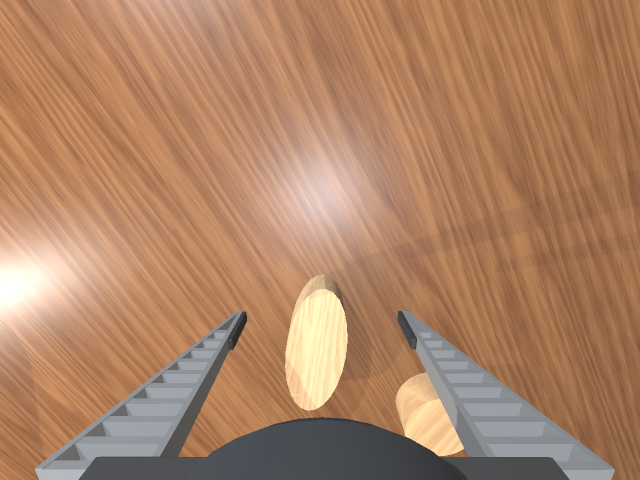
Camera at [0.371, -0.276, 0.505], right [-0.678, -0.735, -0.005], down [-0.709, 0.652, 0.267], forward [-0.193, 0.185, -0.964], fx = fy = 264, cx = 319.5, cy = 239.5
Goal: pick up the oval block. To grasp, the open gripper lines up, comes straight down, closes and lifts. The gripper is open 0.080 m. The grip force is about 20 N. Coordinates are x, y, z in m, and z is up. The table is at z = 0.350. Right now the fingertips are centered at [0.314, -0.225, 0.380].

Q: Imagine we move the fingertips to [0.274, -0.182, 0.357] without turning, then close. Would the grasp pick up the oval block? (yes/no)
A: yes

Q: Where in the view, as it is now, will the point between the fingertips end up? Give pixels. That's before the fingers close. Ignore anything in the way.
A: [316, 373]

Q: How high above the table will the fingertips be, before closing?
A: 0.007 m
